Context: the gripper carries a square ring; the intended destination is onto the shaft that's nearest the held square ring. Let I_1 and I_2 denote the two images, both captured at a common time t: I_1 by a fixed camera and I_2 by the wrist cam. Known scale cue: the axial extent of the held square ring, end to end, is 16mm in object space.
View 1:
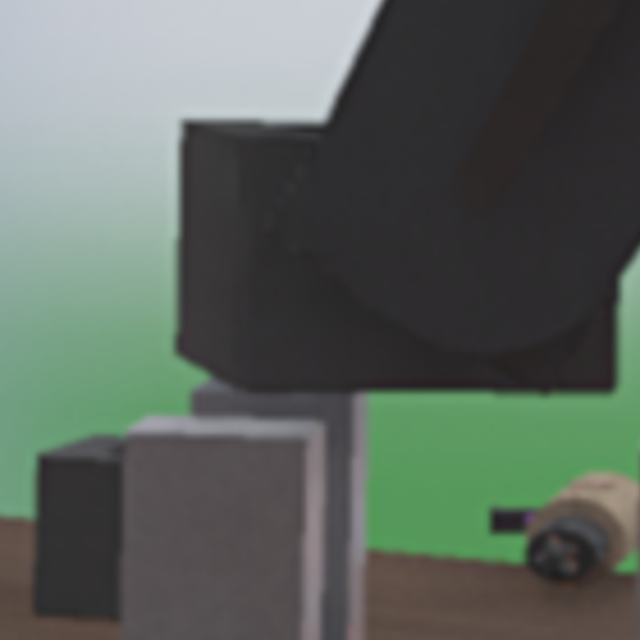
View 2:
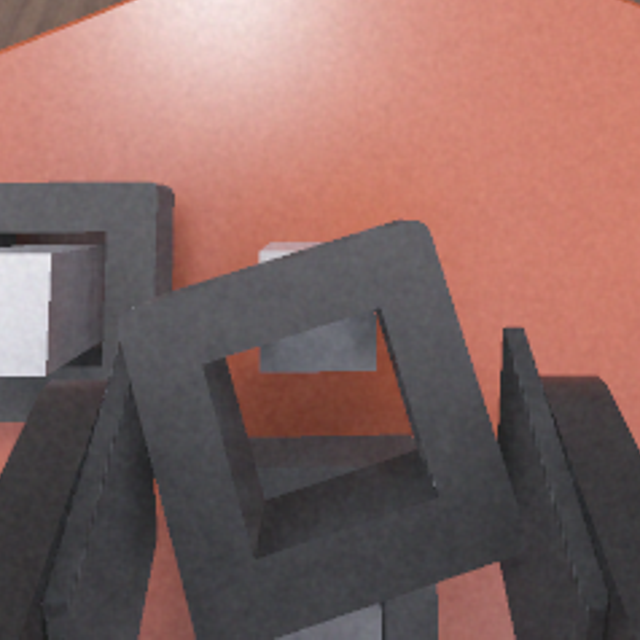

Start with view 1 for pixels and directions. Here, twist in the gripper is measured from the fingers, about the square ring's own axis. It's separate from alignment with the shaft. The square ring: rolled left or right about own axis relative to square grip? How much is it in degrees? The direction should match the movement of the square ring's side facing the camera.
right, 17 degrees
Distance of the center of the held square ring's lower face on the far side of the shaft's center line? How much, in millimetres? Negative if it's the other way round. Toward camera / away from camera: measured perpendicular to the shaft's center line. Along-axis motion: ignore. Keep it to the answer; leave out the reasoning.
-0.6
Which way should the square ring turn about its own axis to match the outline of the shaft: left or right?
left
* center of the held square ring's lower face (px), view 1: (389, 375)
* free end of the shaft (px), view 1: (280, 387)
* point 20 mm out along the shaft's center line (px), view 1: (289, 76)
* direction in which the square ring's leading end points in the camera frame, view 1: [-0.02, 1.00, 0.05]
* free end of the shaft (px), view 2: (317, 310)
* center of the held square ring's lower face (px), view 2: (318, 393)
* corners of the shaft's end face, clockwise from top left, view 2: (259, 251), (374, 249), (376, 370), (259, 372)
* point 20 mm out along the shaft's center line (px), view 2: (321, 335)
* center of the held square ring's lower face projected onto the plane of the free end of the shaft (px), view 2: (318, 392)
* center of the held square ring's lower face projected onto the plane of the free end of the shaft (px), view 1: (388, 391)
